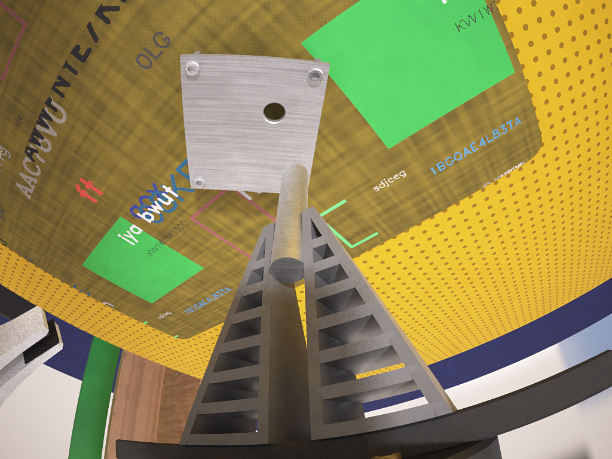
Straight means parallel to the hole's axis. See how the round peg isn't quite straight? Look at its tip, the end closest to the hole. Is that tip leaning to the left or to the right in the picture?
Right
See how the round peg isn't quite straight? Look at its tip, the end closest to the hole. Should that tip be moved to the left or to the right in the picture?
Left
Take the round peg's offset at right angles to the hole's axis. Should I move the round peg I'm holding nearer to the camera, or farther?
I should move it nearer.
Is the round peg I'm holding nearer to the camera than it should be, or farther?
It's farther than it should be.
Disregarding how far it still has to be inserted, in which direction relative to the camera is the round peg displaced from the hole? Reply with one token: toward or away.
away
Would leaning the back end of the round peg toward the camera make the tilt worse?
Yes
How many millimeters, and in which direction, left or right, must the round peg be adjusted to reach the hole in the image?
9 mm, left
